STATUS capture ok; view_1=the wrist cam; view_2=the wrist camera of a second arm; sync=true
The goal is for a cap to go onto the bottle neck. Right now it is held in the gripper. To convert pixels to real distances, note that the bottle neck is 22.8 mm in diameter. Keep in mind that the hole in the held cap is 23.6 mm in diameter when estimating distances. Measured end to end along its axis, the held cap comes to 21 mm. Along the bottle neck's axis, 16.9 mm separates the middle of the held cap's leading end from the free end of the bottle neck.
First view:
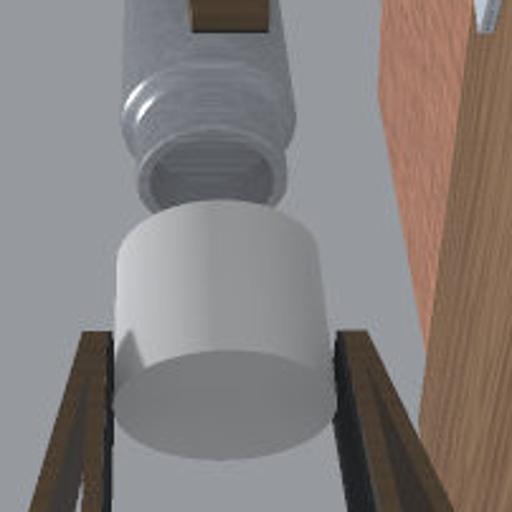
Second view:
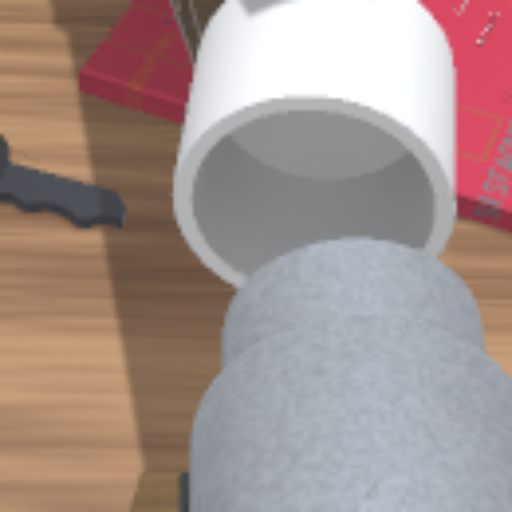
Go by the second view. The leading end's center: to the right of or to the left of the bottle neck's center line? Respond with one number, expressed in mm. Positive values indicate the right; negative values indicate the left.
-2.8

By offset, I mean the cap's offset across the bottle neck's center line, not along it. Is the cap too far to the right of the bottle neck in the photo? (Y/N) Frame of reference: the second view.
N
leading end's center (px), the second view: (313, 206)
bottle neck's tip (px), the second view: (351, 332)
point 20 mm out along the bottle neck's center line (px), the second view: (340, 186)
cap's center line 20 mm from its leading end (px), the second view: (324, 82)
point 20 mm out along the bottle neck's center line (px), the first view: (218, 291)
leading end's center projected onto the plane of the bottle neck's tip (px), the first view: (212, 170)
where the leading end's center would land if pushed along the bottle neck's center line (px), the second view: (319, 331)
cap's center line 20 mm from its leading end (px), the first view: (224, 397)
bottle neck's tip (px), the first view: (212, 183)

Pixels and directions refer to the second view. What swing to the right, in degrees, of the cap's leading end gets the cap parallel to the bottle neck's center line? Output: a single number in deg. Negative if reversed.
5

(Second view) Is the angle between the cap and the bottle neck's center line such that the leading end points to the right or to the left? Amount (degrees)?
left, 5°
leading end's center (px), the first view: (218, 260)
